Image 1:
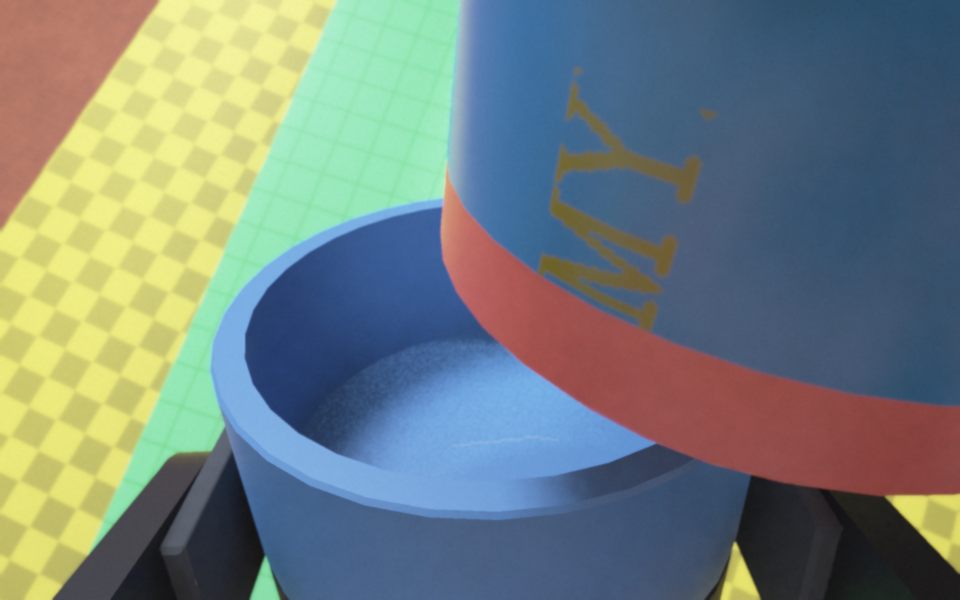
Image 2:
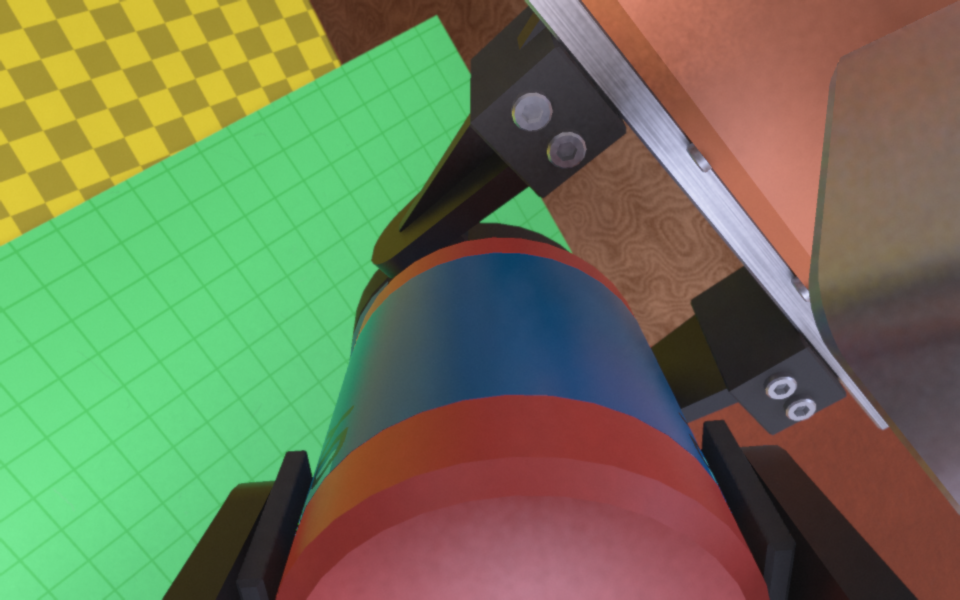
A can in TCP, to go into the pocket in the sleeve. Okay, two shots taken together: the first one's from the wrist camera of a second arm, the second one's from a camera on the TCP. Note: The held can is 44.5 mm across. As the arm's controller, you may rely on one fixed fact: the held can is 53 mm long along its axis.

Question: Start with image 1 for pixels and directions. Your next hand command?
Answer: Swing the can's rear end 8° left, pivoting on its leading end. Move the can 21 mm left and 13 mm farther from the camera. Then push it straight in.
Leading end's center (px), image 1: [729, 280]
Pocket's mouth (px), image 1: [490, 301]
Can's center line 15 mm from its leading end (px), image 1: [800, 85]
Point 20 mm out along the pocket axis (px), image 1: [483, 113]
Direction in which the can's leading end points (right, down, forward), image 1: [-0.10, 0.82, 0.56]
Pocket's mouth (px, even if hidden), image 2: [493, 433]
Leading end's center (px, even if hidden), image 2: [498, 367]
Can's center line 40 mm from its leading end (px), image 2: [513, 563]
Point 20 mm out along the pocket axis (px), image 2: [505, 517]
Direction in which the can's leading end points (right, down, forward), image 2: [-0.01, -0.42, 0.91]
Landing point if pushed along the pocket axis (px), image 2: [491, 327]
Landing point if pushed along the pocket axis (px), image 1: [708, 394]
